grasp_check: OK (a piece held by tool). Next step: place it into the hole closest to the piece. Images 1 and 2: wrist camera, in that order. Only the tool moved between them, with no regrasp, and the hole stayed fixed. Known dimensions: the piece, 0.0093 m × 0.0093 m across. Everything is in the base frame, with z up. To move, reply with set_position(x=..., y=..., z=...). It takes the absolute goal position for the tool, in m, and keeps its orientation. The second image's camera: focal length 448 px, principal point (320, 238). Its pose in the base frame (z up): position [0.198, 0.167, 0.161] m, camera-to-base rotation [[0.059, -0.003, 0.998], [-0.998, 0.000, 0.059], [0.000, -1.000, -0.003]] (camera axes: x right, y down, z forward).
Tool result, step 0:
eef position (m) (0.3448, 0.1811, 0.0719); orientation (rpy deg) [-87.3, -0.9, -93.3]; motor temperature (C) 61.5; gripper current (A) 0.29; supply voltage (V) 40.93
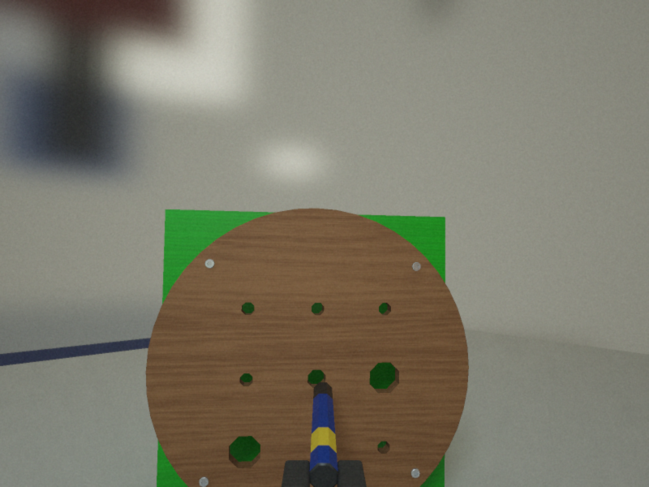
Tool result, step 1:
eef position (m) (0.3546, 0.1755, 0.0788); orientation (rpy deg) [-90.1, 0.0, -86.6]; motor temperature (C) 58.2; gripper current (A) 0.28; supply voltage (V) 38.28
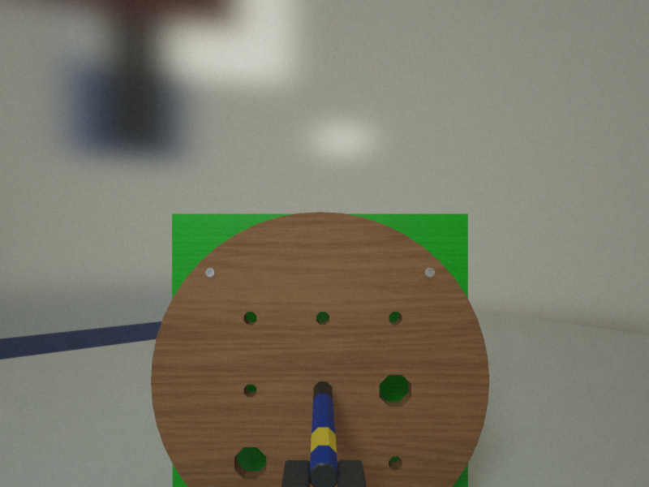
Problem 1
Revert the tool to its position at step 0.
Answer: set_position(x=0.3448, y=0.1811, z=0.0719)

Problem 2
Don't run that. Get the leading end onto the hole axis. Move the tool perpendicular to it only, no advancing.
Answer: set_position(x=0.3546, y=0.1755, z=0.0788)
